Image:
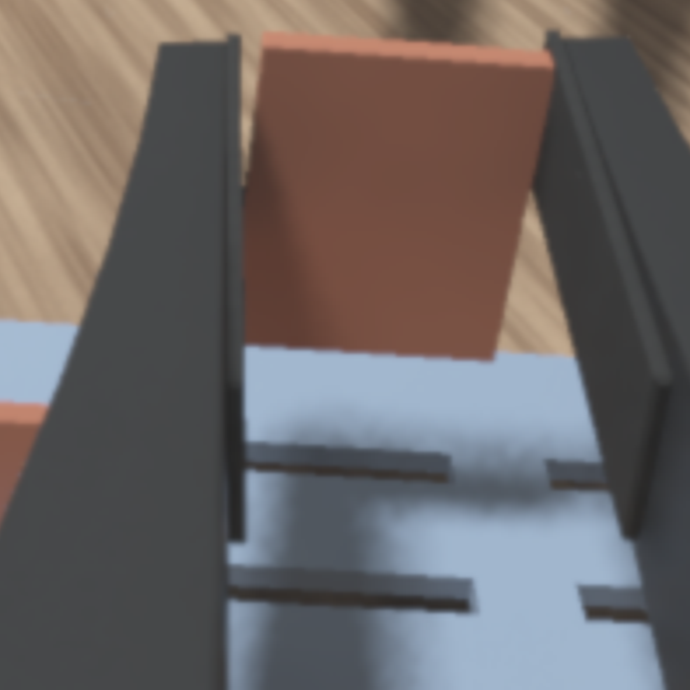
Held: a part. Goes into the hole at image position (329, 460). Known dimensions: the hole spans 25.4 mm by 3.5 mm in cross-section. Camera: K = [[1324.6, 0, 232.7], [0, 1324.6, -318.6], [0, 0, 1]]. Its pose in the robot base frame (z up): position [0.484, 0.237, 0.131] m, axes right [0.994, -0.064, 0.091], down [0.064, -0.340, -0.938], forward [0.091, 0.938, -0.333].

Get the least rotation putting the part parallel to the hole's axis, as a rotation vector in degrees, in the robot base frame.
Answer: [0, 0, 0]
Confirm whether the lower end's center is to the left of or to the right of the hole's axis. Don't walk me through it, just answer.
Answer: Right
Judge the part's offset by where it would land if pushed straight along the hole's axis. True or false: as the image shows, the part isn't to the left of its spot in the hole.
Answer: True
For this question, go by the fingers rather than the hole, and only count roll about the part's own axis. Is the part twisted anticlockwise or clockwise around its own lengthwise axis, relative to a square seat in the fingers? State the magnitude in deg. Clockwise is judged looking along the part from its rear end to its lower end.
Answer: 0 deg
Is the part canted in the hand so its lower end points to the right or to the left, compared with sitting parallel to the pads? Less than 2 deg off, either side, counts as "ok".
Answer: Left
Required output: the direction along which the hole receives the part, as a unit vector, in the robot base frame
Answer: [0.00, 0.00, -1.00]
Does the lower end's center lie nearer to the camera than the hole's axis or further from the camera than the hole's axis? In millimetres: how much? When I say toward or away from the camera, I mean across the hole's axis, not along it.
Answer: Nearer, 7.8 mm
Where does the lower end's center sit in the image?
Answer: (360,346)
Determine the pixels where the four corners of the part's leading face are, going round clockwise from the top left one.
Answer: (227,328), (489,345), (493,364), (227,347)
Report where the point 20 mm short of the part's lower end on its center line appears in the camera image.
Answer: (389,166)
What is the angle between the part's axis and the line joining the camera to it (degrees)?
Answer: 44 deg
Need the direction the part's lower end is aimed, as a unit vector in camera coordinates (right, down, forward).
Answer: [-0.09, 0.94, 0.34]
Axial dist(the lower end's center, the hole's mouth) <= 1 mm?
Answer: No
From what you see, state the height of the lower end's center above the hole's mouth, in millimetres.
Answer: 23.3 mm
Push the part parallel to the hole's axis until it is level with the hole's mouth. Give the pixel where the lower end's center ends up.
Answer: (330,533)
